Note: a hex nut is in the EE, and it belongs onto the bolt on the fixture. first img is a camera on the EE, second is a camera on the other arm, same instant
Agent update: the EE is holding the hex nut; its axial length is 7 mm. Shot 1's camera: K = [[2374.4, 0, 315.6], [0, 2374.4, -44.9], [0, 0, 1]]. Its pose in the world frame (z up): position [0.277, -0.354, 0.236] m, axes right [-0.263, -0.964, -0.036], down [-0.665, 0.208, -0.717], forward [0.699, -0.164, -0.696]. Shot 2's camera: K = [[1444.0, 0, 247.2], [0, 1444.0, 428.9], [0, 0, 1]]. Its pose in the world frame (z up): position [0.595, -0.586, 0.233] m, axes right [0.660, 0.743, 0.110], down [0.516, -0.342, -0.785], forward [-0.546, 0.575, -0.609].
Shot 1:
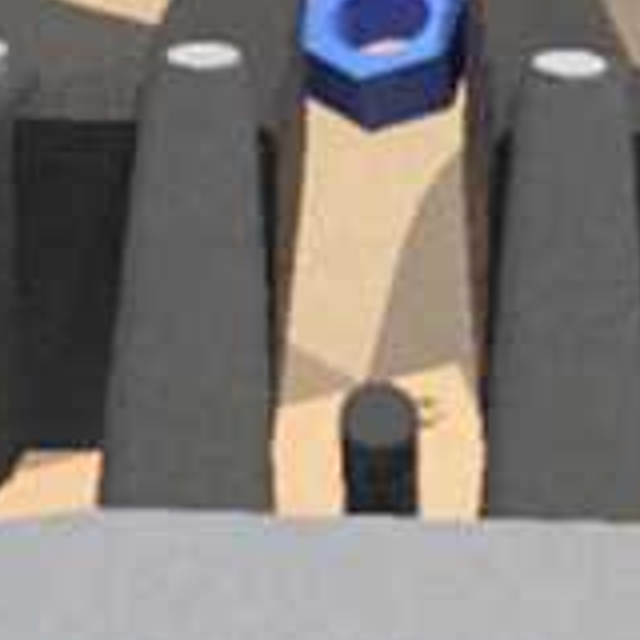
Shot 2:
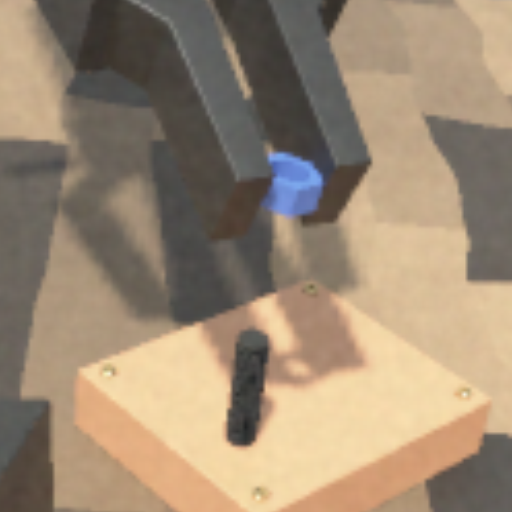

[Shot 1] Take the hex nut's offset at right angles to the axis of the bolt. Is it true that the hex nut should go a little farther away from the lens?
No
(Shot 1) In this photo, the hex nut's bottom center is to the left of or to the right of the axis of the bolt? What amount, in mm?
right, 1.9 mm
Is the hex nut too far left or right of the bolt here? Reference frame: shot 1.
right
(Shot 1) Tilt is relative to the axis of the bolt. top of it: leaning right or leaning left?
left
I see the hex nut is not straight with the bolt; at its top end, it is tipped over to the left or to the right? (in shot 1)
It is tipped to the left.
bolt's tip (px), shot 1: (378,413)
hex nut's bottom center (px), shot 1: (390,75)
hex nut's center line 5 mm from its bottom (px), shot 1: (383,32)
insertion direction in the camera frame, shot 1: [0.04, 0.72, 0.70]
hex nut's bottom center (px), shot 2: (281,199)
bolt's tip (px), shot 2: (254,337)
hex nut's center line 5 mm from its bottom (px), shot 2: (287,178)
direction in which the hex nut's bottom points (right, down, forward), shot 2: [-0.24, 0.76, 0.60]
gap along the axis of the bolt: 39.8 mm
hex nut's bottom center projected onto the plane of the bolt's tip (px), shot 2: (259,355)
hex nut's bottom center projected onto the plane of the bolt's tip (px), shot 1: (396,355)
